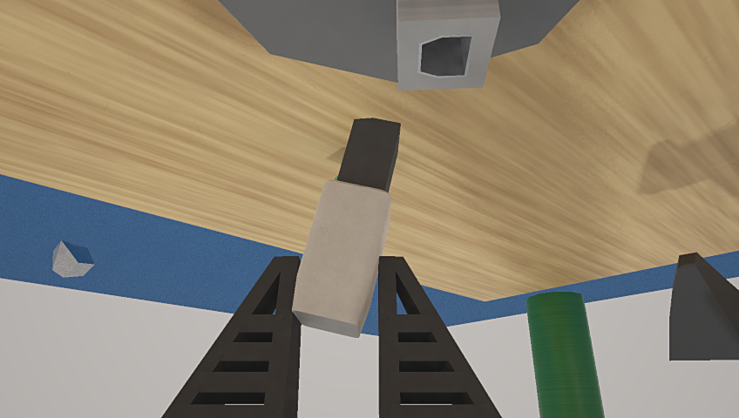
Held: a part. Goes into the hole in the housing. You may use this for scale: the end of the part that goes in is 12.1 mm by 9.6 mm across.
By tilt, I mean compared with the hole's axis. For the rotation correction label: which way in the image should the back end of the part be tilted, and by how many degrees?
Right, 13°
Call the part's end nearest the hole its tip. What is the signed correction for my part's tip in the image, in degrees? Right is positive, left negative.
-13°
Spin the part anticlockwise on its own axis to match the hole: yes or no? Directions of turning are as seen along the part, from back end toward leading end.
Yes
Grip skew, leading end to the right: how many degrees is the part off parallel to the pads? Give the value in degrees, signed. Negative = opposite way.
13
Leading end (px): x=377, y=133
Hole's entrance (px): x=444, y=57
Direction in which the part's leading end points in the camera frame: [0.22, -0.90, 0.38]
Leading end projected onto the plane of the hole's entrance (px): x=376, y=64
